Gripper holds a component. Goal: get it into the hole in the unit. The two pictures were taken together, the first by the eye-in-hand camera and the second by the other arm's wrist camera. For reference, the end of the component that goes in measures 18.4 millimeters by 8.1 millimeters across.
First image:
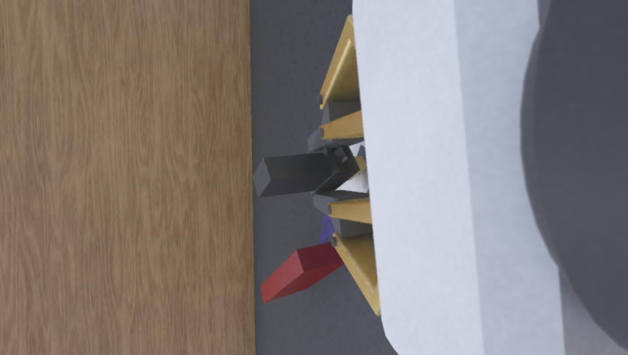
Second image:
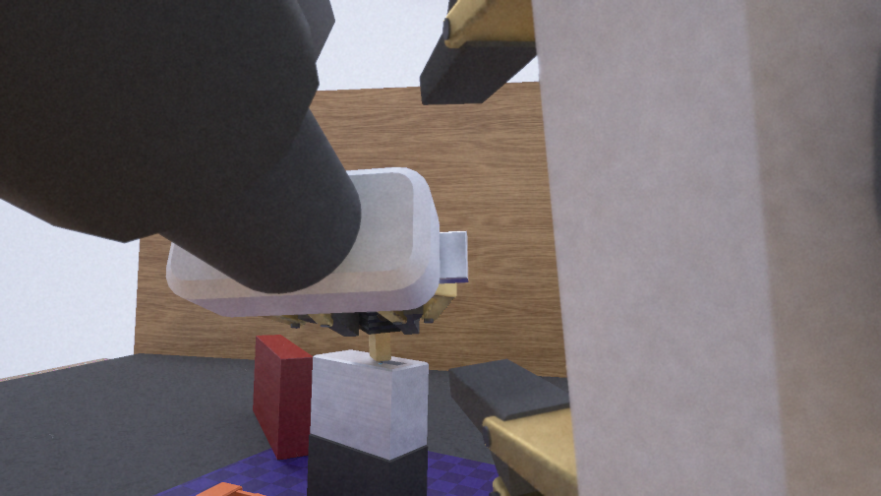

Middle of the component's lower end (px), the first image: [356, 168]
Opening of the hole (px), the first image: [360, 159]
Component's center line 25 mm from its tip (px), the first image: [328, 171]
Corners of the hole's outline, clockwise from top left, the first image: [360, 144], [369, 149], [359, 175], [351, 169]
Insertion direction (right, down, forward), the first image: [0.83, -0.02, 0.56]
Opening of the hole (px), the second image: [389, 362]
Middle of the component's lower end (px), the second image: [380, 358]
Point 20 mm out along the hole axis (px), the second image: [390, 325]
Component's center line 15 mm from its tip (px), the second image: [378, 330]
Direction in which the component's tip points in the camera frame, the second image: [0.05, 1.00, -0.03]
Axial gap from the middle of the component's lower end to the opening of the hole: 1.7 mm
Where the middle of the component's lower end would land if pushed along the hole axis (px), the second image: [380, 361]
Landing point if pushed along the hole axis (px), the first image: [358, 168]

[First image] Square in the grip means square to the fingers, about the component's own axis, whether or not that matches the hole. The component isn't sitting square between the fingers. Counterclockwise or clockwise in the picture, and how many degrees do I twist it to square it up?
Clockwise, 26°

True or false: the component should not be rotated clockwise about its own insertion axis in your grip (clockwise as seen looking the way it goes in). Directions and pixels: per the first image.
False

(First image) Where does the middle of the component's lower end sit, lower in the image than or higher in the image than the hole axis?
Lower

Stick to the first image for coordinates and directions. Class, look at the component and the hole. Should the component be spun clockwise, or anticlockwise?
anticlockwise

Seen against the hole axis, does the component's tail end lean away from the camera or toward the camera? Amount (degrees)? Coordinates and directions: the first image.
2 deg toward

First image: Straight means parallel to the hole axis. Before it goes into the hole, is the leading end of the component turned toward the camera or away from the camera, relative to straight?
away

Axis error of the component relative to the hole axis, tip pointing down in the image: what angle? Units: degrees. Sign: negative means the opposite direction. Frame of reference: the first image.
-4

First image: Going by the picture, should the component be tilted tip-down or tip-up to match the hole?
tip-down

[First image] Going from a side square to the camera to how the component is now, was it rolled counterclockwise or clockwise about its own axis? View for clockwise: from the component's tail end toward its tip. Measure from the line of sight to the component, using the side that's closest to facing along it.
Counterclockwise
